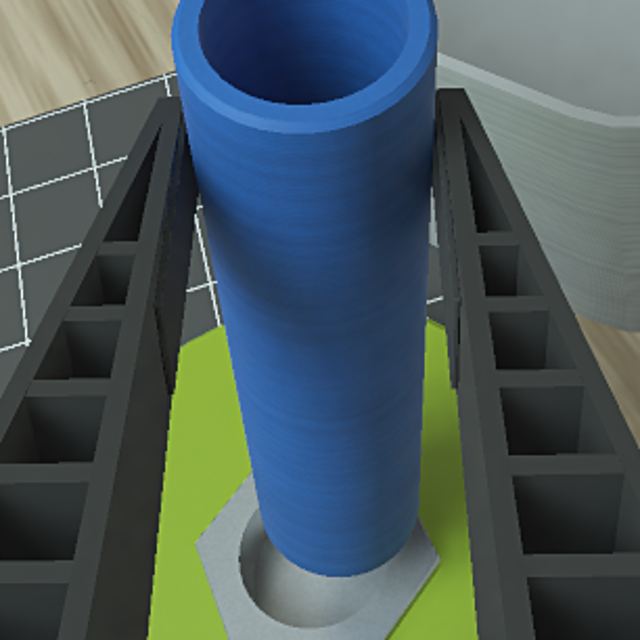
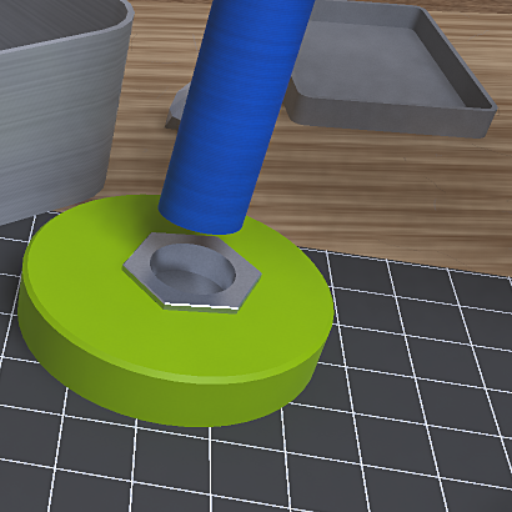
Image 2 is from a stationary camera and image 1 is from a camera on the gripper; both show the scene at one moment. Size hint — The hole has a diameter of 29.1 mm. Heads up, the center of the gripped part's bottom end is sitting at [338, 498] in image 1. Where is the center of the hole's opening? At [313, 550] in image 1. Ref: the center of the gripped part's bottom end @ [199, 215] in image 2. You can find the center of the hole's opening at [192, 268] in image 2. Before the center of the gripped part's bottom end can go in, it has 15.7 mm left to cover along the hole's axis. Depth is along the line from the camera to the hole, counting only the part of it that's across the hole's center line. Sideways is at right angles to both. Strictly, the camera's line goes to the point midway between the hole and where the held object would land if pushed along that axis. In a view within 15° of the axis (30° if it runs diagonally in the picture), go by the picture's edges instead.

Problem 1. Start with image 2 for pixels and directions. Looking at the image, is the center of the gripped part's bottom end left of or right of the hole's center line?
Left
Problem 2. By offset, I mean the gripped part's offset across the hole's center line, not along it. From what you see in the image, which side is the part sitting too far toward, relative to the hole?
The left
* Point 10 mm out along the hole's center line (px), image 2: [199, 243]
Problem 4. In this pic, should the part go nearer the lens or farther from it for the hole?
Nearer
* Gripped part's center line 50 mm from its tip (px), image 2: [243, 66]
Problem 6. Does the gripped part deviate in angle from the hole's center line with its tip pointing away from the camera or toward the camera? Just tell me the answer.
Toward
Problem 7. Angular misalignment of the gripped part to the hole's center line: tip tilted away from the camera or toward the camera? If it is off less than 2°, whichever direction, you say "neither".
Toward
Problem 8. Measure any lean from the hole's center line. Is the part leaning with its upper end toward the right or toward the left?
Its upper end is leaning toward the right.
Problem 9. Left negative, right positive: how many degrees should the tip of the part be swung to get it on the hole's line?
1.9°
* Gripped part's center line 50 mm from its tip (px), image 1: [329, 365]
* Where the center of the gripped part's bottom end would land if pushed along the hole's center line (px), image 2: [190, 253]
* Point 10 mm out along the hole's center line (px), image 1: [302, 529]
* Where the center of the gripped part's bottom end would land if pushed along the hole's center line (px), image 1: [355, 533]
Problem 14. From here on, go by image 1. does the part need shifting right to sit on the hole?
no
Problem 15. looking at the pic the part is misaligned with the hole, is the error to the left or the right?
to the right
